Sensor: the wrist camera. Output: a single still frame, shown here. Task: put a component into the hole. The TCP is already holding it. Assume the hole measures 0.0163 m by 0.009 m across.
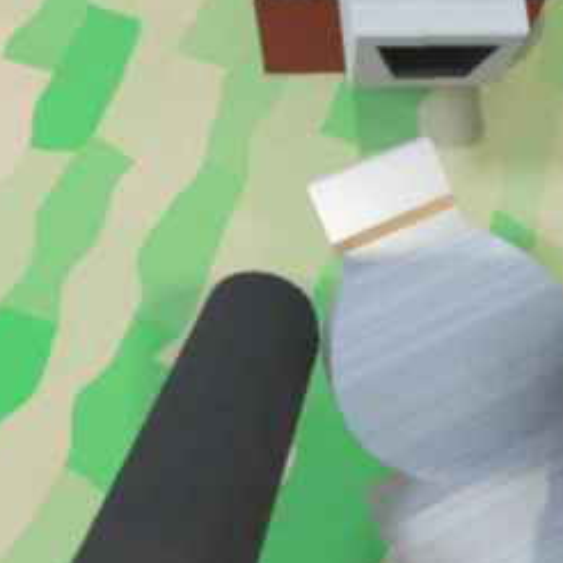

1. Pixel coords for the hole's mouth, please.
(435, 62)

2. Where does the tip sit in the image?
(363, 162)

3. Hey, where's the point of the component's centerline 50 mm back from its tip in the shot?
(515, 511)

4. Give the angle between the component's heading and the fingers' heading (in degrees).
68°

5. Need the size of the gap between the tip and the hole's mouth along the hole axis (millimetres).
13.5 mm

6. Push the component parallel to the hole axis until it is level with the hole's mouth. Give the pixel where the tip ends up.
(351, 58)

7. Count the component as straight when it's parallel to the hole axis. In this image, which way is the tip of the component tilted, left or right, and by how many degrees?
Left, 16 degrees

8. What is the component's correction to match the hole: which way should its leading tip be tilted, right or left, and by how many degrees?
Right, 16 degrees

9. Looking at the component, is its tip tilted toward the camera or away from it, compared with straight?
toward

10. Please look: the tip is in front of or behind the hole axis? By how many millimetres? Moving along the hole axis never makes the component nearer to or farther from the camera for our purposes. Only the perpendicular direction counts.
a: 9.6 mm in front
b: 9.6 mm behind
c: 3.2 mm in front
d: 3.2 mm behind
c
